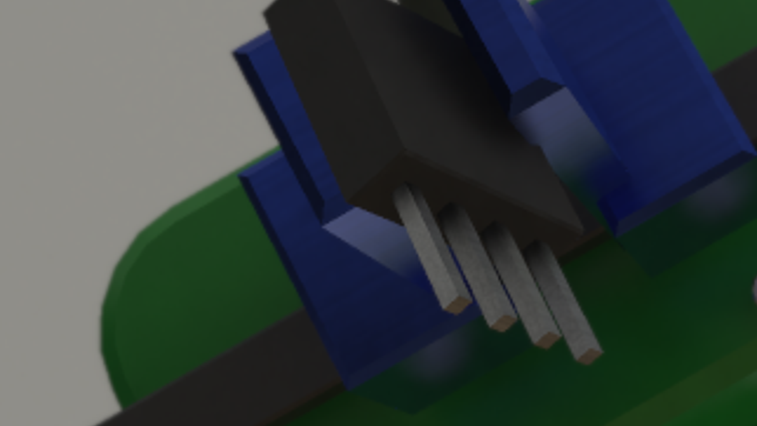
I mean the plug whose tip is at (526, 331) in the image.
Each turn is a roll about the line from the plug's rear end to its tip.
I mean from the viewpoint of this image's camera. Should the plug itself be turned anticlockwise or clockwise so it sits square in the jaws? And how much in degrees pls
20 deg clockwise

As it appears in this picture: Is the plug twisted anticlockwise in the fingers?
Yes
